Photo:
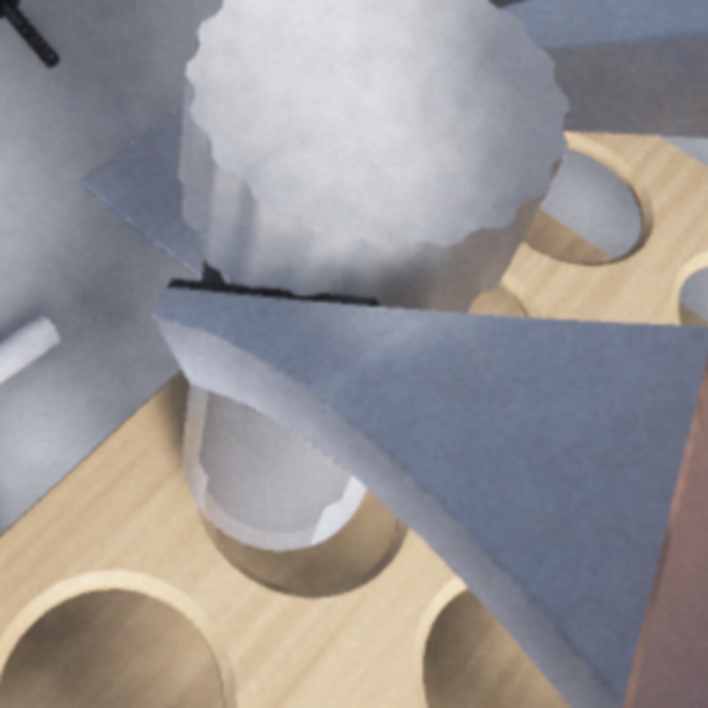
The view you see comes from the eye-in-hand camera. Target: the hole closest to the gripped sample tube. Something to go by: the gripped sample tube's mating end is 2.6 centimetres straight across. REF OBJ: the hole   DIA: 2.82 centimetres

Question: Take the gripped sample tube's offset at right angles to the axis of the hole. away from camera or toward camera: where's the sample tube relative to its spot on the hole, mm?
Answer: away from camera, 1 mm
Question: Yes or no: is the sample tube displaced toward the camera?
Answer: No
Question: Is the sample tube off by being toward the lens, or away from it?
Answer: Away from the lens, 1 mm.
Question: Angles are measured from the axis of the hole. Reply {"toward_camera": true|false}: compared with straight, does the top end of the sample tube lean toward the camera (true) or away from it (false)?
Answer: {"toward_camera": true}
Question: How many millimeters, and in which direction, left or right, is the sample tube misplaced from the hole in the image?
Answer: 5 mm, left
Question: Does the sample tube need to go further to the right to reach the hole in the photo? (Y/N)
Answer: Y
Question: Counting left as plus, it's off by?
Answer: 5 mm
